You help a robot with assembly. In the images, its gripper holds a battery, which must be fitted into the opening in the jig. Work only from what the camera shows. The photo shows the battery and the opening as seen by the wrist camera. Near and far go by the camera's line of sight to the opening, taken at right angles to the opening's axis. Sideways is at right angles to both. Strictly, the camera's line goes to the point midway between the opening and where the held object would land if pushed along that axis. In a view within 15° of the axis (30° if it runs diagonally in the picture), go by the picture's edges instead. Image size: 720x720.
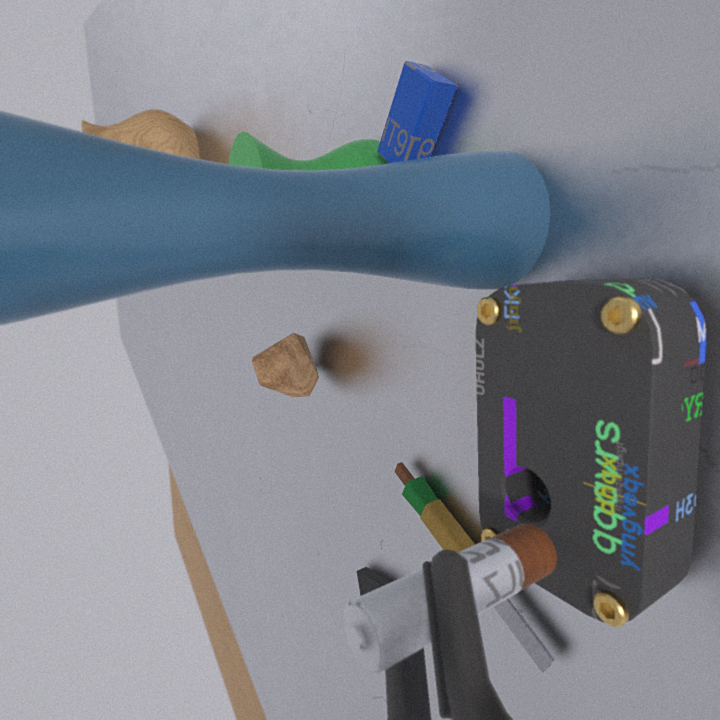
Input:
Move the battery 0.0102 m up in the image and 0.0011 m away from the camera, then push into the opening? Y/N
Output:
No. Tilt the battery's back end 5° away from the camera, pivoting on its tip. Then make that move, and guide it straight in.
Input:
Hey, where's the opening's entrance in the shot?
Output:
(524, 495)
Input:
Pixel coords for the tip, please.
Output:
(534, 548)
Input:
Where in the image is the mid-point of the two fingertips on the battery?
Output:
(419, 577)
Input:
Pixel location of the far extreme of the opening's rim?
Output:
(508, 504)
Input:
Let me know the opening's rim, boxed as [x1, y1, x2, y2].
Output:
[503, 468, 548, 523]
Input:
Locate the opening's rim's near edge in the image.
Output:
(542, 485)
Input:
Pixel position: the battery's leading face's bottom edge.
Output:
(548, 573)
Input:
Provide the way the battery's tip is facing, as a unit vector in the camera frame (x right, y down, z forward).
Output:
[0.82, -0.08, 0.57]
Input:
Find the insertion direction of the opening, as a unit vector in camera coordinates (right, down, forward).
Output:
[0.85, -0.14, 0.51]
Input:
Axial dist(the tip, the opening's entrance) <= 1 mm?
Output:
no
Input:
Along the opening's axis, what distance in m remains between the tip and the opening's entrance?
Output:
0.0062 m
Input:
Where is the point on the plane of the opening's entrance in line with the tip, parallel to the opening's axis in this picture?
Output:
(553, 538)
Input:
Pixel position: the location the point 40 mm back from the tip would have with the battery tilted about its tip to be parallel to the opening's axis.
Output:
(373, 634)
